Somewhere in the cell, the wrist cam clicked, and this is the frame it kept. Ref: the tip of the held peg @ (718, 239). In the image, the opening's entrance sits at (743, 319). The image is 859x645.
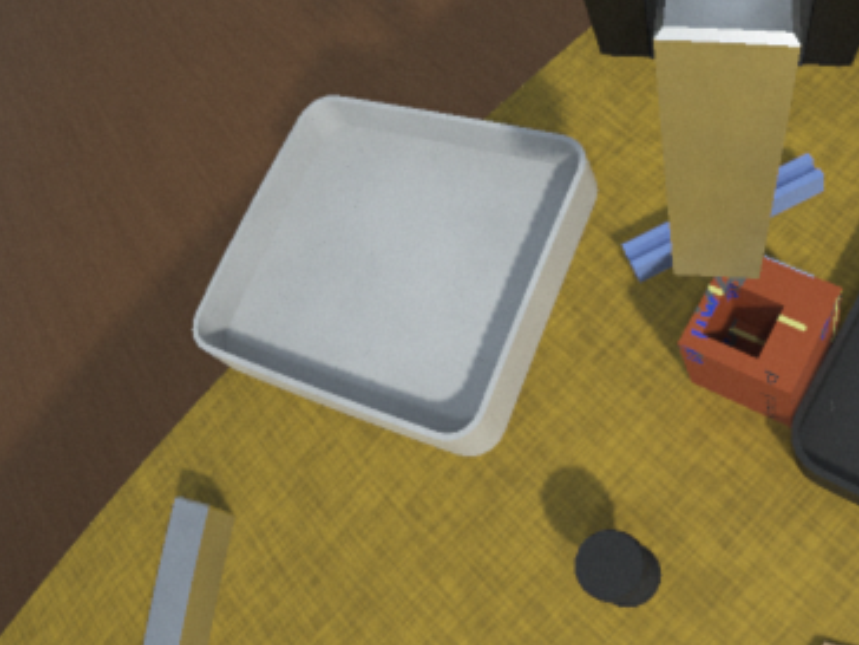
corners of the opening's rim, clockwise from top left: (729, 282), (784, 305), (757, 359), (701, 334)
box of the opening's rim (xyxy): [701, 282, 784, 359]
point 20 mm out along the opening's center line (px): (739, 293)
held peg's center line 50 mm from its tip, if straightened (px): (692, 98)
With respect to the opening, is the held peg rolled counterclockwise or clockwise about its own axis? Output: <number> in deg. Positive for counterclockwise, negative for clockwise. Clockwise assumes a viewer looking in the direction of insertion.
24.1
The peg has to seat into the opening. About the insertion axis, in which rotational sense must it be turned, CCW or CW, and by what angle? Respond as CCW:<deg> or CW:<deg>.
CW:24.1
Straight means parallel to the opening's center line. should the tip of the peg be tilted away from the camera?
no
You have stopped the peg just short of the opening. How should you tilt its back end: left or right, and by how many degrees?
Left, 5.0°
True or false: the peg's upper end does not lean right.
false
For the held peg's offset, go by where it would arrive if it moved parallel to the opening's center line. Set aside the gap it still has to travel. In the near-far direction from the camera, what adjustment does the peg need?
Move it farther from the camera.
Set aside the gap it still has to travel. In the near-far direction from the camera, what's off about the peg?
It's too near the camera.
